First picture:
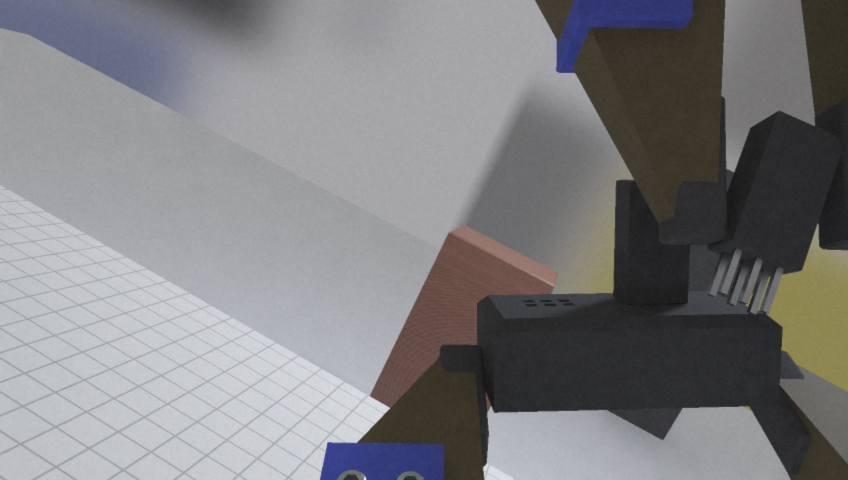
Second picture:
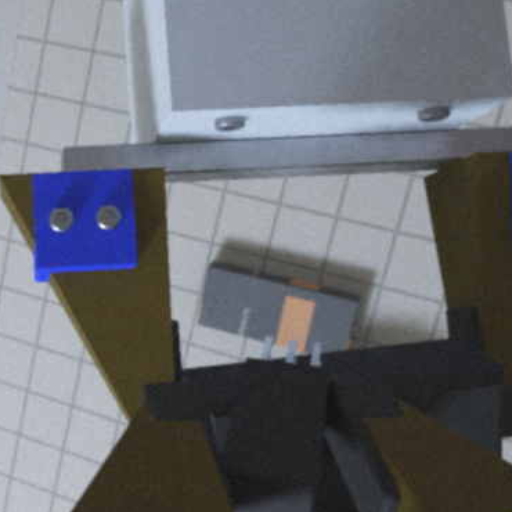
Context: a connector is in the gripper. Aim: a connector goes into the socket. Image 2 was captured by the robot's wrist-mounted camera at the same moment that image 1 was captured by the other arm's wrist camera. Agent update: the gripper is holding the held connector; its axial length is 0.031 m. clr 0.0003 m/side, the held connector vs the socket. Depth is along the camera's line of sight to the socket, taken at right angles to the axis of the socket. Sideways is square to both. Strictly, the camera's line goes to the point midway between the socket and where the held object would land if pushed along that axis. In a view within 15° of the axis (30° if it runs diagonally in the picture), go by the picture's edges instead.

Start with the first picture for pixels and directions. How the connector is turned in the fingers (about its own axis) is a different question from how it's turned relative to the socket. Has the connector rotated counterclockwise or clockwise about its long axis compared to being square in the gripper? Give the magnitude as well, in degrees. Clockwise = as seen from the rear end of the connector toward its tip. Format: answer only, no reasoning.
6.7° counterclockwise

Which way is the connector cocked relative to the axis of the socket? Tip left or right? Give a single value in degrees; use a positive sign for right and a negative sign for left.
-17.8

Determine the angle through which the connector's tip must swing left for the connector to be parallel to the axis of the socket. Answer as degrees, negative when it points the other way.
-17.8

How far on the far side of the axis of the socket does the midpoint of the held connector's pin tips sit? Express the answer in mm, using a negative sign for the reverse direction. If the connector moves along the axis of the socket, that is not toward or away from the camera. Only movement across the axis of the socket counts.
-14.5

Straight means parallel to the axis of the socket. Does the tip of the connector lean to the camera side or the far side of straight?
It leans to the camera side, by 23.8°.
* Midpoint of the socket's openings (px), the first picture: (548, 302)
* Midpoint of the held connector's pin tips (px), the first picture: (736, 303)
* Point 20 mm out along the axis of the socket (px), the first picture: (549, 197)
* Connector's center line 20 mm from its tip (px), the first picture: (776, 189)
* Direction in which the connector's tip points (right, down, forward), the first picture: [-0.40, 0.90, -0.17]
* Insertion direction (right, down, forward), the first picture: [0.01, 0.99, 0.12]
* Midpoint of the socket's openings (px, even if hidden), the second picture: (434, 462)
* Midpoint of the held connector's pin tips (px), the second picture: (293, 351)
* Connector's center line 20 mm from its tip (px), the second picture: (275, 442)
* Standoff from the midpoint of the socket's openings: 4.4 mm
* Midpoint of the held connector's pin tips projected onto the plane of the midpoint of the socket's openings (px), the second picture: (283, 341)
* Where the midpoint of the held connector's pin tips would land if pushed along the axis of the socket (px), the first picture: (735, 331)
